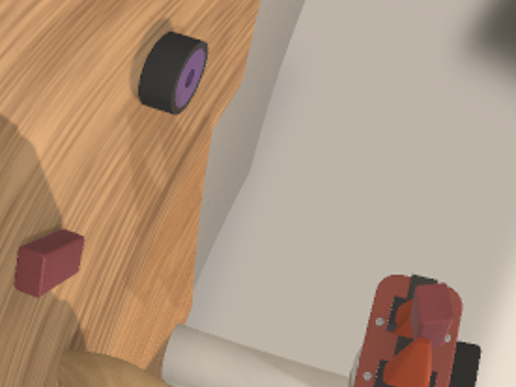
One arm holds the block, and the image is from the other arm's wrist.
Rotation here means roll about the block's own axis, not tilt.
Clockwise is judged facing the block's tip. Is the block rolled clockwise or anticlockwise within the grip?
anticlockwise
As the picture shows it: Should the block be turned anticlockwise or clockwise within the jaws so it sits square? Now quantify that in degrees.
clockwise, 20 degrees
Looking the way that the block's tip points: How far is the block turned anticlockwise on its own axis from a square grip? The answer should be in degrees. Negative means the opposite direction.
-20
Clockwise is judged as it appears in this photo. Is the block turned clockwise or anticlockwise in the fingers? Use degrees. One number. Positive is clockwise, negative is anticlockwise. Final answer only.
-20
